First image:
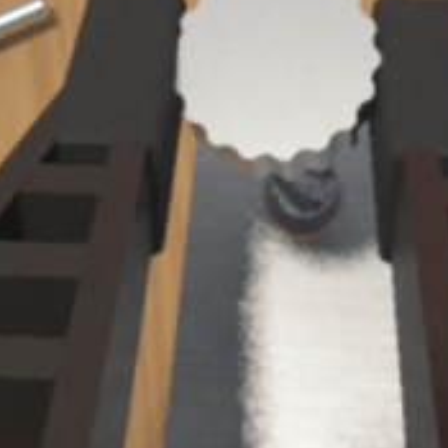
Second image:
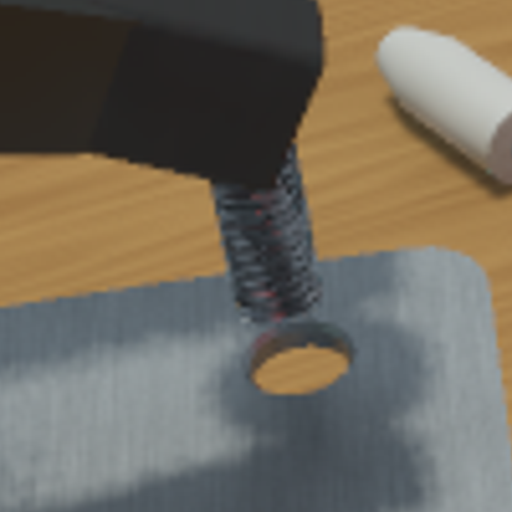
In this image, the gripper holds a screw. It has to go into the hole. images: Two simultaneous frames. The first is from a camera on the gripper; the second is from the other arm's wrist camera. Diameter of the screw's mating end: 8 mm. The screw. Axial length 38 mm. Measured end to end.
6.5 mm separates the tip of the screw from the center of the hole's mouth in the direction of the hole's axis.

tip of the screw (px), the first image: (303, 184)
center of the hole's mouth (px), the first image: (303, 195)
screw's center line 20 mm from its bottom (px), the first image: (290, 123)
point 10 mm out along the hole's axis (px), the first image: (303, 168)
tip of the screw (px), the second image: (279, 301)
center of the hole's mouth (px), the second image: (298, 356)
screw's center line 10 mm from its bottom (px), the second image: (260, 205)
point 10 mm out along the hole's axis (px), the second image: (281, 268)
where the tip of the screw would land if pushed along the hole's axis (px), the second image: (290, 358)
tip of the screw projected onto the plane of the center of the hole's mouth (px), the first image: (303, 200)

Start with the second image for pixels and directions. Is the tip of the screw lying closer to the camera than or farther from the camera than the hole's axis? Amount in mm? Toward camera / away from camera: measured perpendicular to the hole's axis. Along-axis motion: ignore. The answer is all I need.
0.0 mm

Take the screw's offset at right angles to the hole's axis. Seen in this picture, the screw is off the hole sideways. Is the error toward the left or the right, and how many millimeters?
Toward the left, 0.7 mm

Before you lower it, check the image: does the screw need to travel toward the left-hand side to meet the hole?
No

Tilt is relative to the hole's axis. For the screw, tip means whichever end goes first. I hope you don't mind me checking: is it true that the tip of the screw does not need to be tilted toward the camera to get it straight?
Yes

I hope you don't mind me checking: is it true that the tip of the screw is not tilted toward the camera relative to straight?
No
